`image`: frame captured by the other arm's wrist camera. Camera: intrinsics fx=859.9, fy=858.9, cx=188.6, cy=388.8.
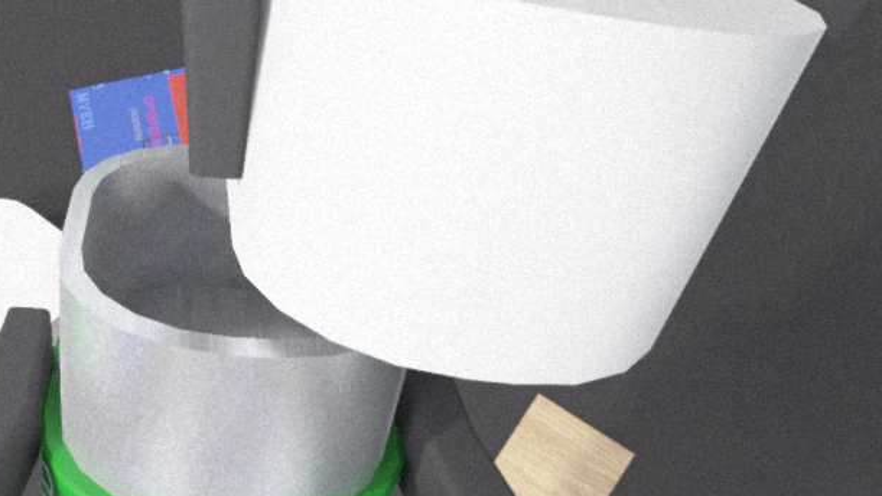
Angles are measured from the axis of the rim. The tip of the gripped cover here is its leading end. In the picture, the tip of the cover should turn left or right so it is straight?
right
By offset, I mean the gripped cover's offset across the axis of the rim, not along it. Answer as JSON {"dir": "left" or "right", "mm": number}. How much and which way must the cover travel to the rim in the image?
{"dir": "left", "mm": 22.4}
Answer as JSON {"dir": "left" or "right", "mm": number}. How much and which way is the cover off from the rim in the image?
{"dir": "right", "mm": 22.4}
